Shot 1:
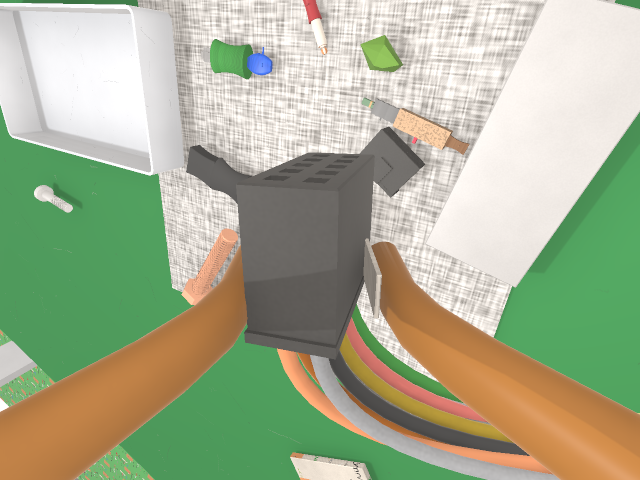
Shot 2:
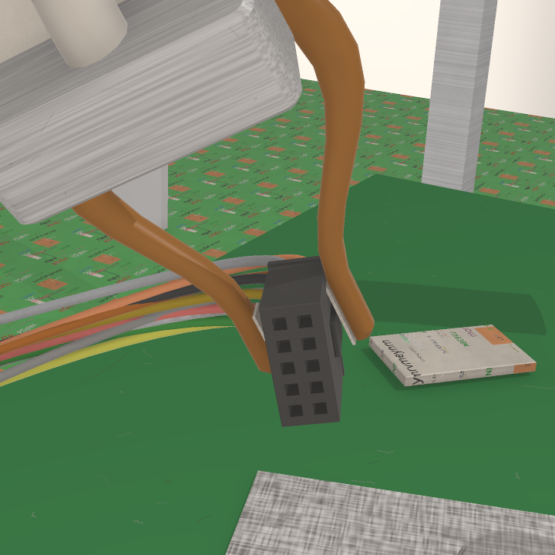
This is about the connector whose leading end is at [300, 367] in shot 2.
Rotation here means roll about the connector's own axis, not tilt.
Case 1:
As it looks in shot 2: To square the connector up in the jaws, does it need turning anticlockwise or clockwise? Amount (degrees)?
anticlockwise, 16°
